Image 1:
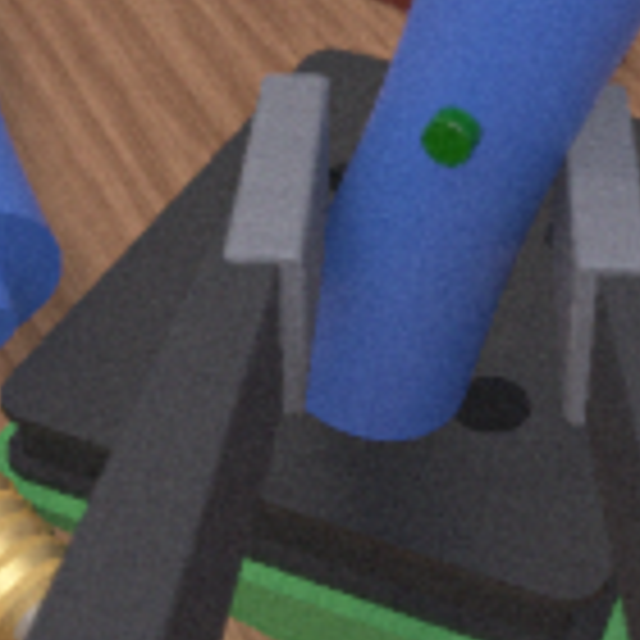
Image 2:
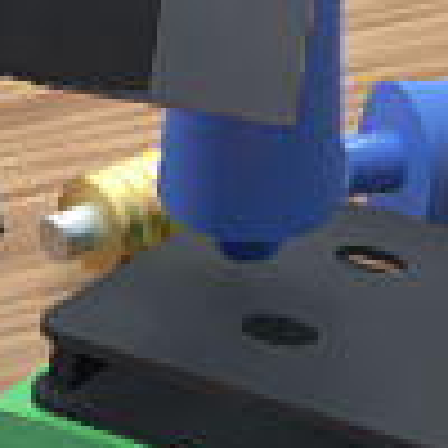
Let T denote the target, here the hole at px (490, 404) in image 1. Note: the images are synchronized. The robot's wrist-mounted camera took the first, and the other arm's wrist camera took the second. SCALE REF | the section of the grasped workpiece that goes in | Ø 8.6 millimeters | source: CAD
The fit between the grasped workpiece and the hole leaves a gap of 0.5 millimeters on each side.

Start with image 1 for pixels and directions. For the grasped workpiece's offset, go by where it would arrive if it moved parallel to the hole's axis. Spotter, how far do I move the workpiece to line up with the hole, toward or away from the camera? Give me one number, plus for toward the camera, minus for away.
-4.7 mm
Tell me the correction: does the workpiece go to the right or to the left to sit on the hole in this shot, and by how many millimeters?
To the right, 16.7 millimeters
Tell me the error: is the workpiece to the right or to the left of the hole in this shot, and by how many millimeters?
To the left, 16.7 millimeters
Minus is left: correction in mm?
16.7 mm
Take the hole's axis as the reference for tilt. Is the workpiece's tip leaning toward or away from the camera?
It's leaning away from the camera.
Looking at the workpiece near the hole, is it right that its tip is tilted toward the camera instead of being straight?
No
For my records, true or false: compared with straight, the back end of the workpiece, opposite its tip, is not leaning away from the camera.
True
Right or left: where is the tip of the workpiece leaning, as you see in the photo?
left
